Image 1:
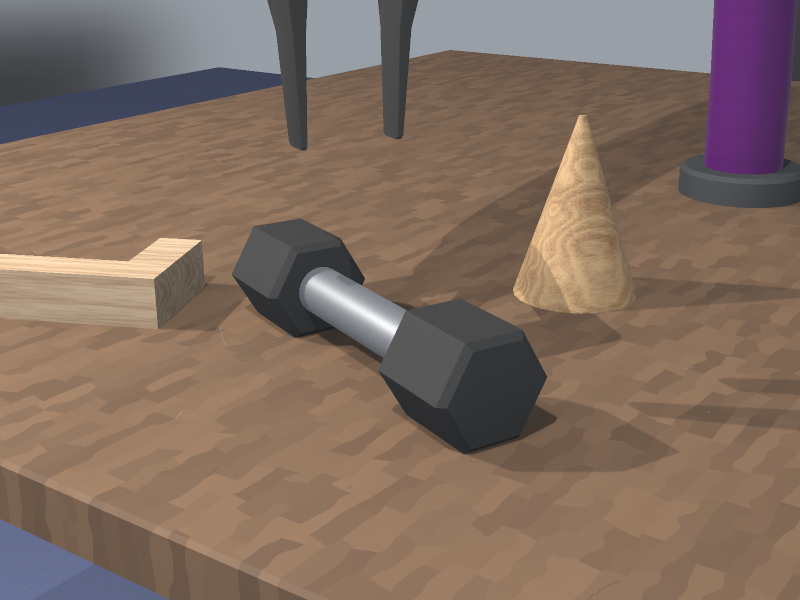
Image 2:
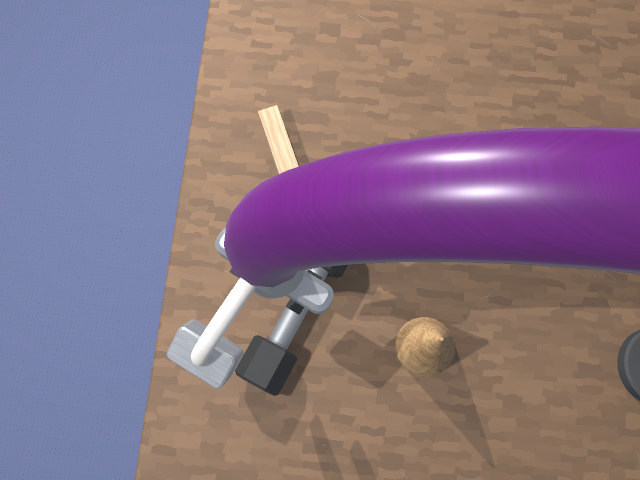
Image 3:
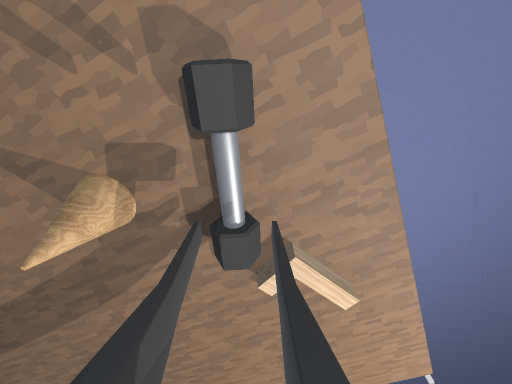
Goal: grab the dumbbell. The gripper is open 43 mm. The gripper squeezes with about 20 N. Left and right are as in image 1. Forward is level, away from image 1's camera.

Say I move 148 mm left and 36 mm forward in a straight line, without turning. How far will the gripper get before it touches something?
All the way
